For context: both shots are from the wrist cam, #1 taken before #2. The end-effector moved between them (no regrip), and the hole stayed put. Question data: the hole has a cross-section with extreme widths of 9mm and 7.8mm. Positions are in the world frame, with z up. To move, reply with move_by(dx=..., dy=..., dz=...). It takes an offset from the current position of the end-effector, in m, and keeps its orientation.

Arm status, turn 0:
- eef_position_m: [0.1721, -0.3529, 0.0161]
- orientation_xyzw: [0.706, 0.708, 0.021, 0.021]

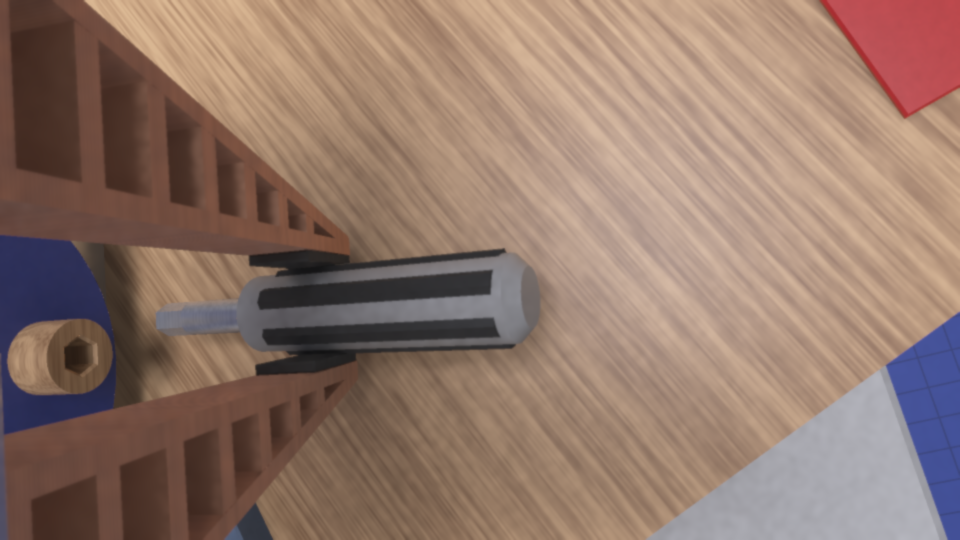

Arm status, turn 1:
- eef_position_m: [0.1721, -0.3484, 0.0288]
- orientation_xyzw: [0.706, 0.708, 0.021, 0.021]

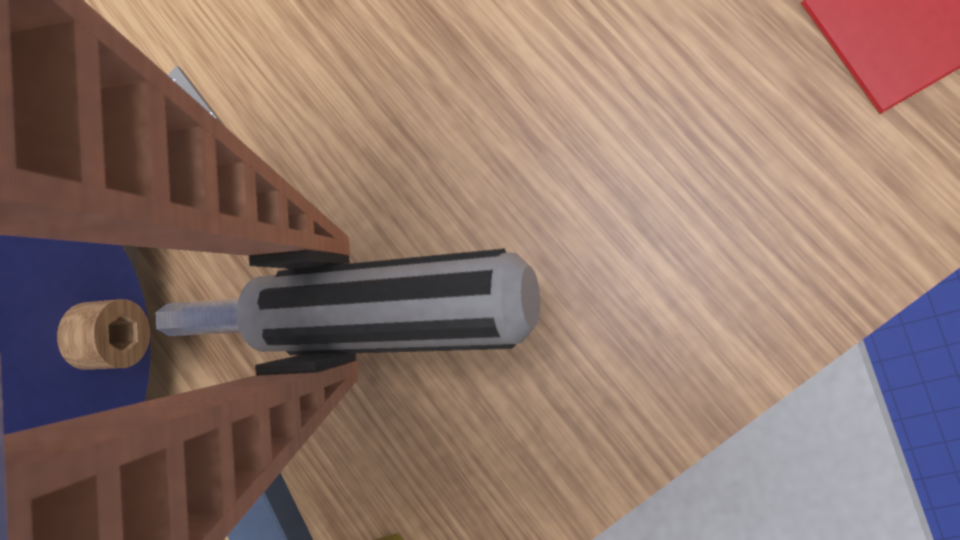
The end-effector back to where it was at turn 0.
move_by(dx=0.0000, dy=-0.0045, dz=-0.0127)
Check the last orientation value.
[0.706, 0.708, 0.021, 0.021]
